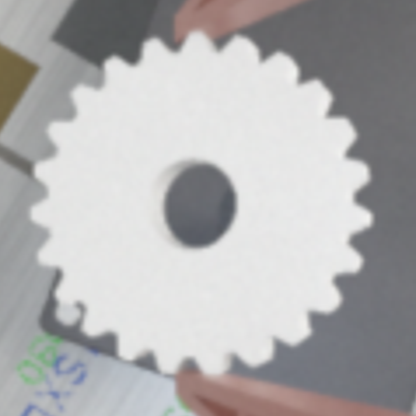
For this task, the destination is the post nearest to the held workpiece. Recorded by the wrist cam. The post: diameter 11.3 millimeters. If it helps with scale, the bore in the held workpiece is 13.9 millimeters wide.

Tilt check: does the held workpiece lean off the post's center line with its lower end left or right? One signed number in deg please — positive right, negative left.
10
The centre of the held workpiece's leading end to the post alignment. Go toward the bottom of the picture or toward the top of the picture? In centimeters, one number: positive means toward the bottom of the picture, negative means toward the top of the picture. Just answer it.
0.1
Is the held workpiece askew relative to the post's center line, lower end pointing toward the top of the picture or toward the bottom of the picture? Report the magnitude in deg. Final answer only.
6° up
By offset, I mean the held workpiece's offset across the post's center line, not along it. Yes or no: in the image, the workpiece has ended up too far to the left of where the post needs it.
Yes
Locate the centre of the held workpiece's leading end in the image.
(205, 207)
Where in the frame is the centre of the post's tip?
(252, 215)
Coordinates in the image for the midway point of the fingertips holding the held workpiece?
(186, 206)
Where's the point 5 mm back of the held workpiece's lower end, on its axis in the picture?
(198, 205)
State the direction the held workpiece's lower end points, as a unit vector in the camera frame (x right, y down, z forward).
[0.26, 0.00, 0.97]
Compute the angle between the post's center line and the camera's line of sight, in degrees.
8
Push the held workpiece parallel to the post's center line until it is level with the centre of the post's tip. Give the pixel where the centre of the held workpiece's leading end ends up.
(206, 211)
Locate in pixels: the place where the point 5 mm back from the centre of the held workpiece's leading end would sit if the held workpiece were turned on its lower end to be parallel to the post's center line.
(204, 202)
